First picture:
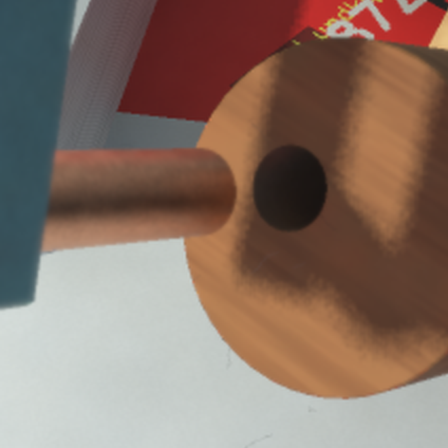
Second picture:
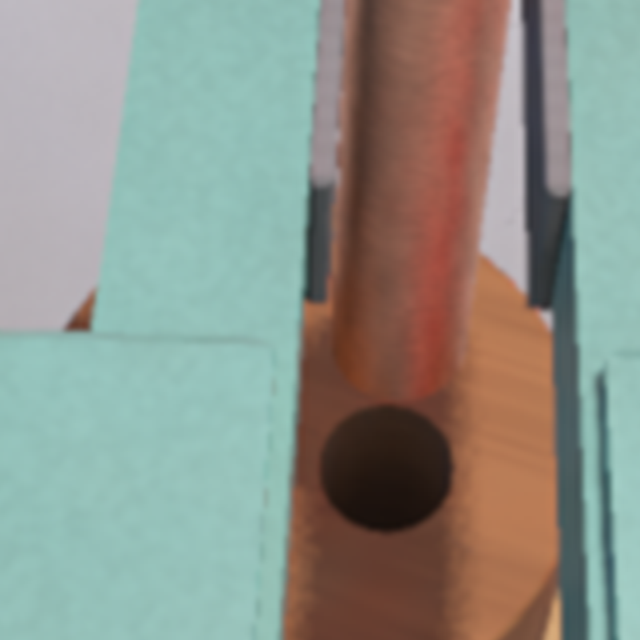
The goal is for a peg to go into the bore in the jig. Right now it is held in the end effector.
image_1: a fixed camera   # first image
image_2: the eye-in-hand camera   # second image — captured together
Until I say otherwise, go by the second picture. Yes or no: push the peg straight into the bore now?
Yes. It's lined up and straight, so push it straight in.
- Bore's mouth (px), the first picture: (289, 188)
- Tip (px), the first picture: (199, 192)
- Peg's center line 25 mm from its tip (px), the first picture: (78, 199)
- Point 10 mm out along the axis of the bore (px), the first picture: (251, 190)
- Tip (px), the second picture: (398, 338)
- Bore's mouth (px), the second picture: (386, 467)
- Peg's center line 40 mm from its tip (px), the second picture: (425, 36)
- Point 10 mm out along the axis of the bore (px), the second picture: (391, 413)
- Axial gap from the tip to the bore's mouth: 23 mm
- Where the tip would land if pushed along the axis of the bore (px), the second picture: (386, 467)
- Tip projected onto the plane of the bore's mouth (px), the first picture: (289, 188)
